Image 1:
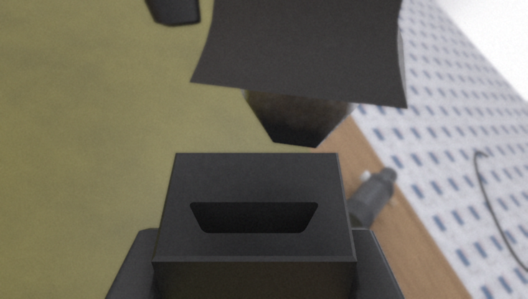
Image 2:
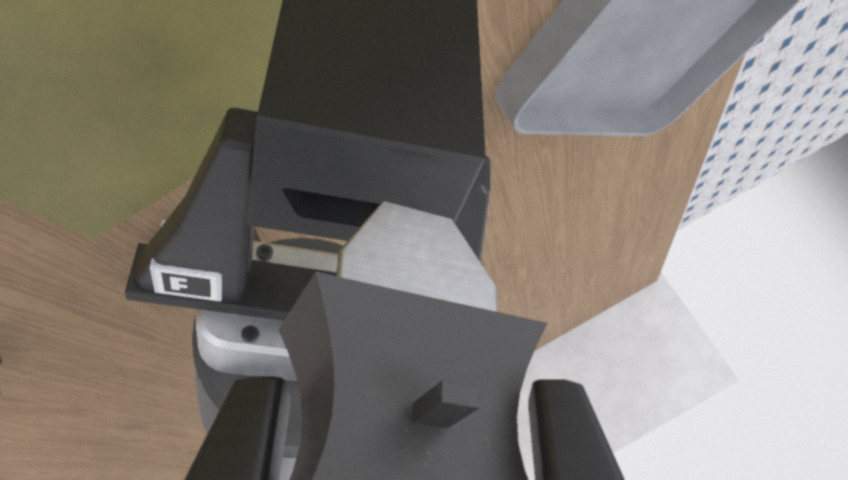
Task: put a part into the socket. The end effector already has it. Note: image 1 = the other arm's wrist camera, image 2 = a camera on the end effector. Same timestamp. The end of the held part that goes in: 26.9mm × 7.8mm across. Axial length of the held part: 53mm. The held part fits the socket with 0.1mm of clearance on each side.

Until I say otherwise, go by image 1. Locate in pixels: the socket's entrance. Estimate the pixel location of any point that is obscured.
(253, 217)

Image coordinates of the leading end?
(295, 139)

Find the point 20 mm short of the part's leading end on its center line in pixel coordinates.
(302, 62)

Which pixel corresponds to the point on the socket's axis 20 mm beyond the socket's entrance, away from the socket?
(251, 145)

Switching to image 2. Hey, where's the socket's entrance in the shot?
(352, 212)

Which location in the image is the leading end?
(414, 216)

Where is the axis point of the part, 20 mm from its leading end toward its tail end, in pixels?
(411, 323)

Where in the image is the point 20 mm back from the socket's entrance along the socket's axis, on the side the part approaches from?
(344, 303)

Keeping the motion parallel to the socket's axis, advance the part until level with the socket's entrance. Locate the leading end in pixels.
(415, 174)

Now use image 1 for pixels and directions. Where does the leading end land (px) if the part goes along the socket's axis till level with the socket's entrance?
(293, 170)

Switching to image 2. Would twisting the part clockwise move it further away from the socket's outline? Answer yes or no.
Yes

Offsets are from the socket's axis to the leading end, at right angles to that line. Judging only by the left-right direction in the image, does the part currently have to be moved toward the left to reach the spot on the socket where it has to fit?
Yes

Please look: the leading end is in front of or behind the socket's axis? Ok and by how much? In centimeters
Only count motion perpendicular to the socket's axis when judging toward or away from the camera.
1.2 cm in front

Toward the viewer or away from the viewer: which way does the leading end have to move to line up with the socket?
Away

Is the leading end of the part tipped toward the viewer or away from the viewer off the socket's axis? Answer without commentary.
Toward

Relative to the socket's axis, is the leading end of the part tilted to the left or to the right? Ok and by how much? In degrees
0°
